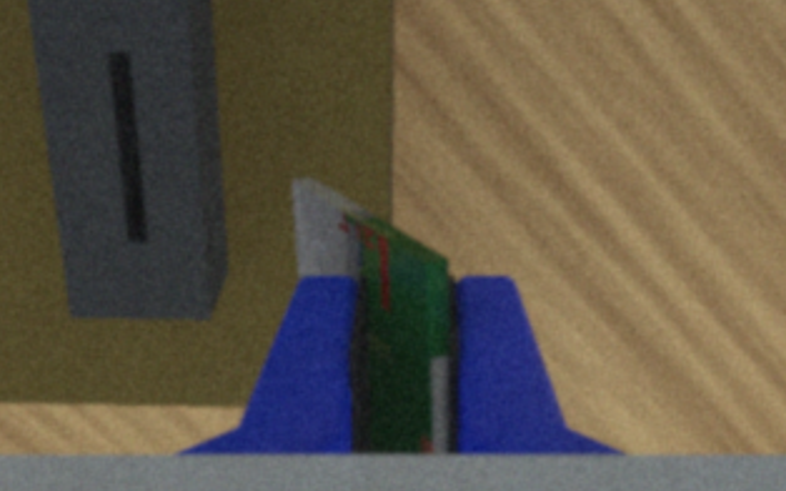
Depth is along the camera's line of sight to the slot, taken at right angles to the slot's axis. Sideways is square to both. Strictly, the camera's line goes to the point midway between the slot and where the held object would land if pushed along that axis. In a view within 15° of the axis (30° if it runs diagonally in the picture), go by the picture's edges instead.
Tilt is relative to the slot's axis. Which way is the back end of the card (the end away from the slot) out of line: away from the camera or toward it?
Toward it
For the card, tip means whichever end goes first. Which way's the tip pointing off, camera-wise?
Away from the camera.
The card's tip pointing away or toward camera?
away
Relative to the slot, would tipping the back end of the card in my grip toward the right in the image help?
No
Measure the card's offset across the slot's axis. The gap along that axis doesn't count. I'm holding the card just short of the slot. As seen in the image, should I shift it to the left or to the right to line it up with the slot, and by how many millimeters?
To the left, 24.9 mm
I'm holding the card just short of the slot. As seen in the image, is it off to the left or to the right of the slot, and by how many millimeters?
To the right, 24.9 mm
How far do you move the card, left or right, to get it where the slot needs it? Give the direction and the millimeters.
24.9 mm left
